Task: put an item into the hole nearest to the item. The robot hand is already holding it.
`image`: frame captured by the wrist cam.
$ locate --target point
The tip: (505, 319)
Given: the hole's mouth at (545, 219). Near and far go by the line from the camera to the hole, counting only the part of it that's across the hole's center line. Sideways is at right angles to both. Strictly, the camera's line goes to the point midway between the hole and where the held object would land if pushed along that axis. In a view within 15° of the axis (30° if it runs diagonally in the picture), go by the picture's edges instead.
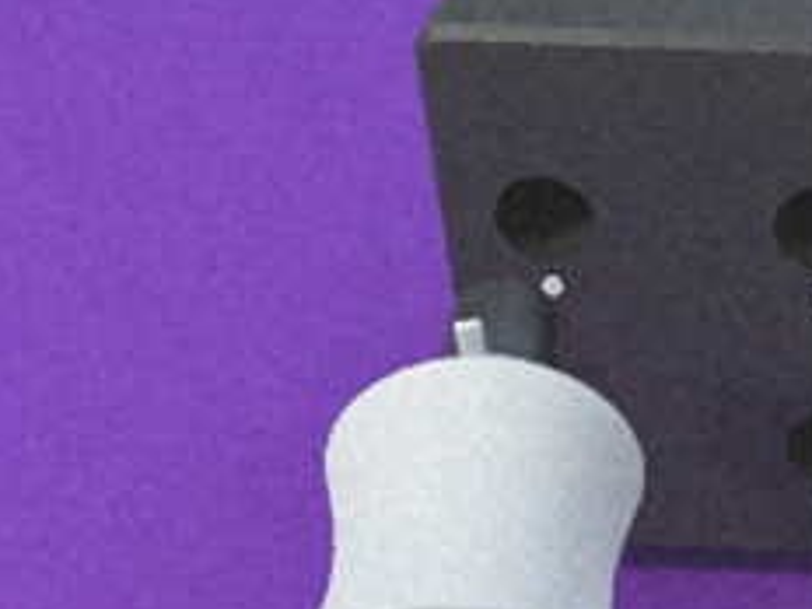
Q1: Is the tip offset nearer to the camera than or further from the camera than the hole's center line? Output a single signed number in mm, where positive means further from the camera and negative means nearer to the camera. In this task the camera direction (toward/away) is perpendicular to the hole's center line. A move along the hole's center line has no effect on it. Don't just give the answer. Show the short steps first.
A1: Tip at (505, 319), hole at (545, 219)
Gap along the axis ≈ 22.7 mm
Pushed straight in, it lands at (559, 191)
Its miss has a component of 31.7 px nearer to the camera
Scale that way ≈ 8.2 px/mm
Offset = 31.7 / 8.2 = 3.9 mm
=> -3.9
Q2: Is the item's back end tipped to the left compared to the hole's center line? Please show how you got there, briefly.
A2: Tip at (505, 319)
30 mm back along its center line: (478, 552)
If it were straight, that would be at (416, 529)
The difference has a component of 65.6 px to the right
At about 12.73 px/mm, that's 65.6 / 12.73 = 5.2 mm
Its back end leans asin(5.2 / 30) = 10° that way, so its tip points to the left
=> no
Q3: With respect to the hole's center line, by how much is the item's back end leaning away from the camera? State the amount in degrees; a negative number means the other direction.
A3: 1
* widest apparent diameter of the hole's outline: 104 px
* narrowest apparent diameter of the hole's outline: 82 px
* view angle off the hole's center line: 35 degrees
